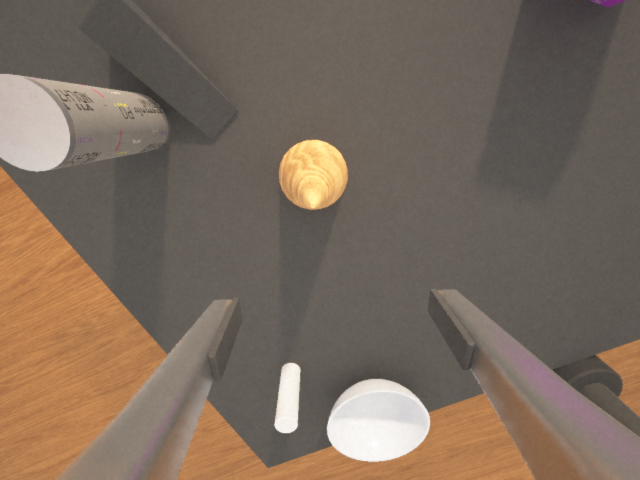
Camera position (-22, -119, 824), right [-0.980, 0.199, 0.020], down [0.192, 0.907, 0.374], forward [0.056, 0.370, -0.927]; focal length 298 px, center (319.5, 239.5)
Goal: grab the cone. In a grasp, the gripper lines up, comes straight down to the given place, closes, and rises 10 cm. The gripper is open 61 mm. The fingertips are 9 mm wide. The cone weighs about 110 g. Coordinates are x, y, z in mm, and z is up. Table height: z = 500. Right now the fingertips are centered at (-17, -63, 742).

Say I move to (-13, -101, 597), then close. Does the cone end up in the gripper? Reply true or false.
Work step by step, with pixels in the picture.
Open fingertips: (265, 149) and (348, 145)
Their height above the table: 97 mm
Way in: clear.
Between the pads: nothing. They close 25 mm to the side of it.
Answer: false
